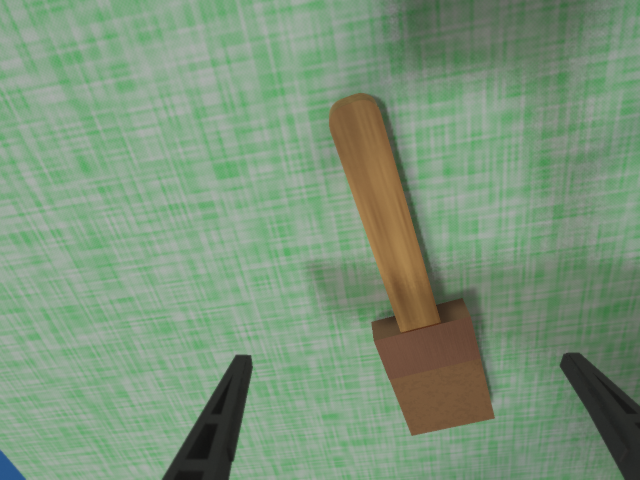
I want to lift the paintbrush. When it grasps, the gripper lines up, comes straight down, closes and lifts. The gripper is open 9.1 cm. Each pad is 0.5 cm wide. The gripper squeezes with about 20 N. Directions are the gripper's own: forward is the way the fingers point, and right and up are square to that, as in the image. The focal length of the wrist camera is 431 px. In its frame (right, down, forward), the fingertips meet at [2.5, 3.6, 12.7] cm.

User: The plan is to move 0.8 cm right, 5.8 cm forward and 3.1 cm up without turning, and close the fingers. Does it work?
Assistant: Yes

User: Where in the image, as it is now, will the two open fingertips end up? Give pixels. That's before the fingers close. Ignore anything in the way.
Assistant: [287, 187] and [529, 183]

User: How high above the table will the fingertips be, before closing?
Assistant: 0.7 cm

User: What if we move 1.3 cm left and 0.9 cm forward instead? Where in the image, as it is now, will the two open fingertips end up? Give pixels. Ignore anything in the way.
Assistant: [214, 341] and [504, 339]

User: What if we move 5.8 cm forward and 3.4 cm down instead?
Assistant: [279, 321] and [481, 319]

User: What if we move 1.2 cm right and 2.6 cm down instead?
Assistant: [298, 418] and [579, 418]

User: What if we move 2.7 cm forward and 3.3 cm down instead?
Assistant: [271, 371] and [506, 370]

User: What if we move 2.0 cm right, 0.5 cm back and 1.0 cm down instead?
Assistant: [318, 398] and [628, 397]

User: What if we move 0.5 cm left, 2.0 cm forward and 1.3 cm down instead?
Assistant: [250, 344] and [510, 342]
